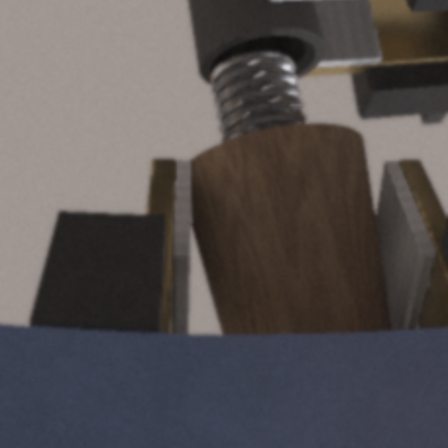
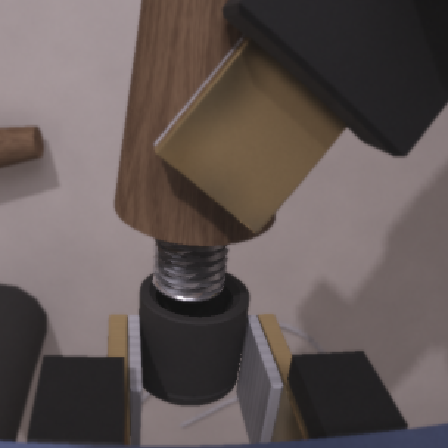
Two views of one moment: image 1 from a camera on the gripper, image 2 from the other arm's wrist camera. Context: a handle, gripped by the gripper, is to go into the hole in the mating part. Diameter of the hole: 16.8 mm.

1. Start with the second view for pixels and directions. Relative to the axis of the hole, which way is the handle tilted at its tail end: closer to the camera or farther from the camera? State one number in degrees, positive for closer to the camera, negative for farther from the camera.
1
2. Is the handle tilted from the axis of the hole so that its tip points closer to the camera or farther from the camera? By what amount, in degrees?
farther, 1°
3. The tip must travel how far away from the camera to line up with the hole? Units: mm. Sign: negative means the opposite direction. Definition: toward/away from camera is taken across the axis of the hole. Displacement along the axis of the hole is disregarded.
-2.0
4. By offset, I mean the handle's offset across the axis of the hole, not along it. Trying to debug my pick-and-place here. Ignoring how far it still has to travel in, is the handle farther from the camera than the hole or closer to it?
Farther
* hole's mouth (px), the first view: [263, 63]
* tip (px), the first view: [251, 70]
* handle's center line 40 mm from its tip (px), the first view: [297, 283]
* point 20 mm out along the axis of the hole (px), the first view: [283, 164]
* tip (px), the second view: [188, 283]
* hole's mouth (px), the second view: [195, 290]
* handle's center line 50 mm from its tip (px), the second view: [206, 50]
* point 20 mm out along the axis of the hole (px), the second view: [202, 205]
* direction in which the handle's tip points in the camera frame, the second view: [-0.03, 0.92, 0.40]
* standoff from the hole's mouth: 0.6 mm
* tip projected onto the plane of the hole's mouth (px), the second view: [188, 285]
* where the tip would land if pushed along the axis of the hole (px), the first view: [250, 67]
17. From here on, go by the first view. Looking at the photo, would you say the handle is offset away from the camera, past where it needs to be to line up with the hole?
Yes
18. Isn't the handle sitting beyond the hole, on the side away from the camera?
Yes
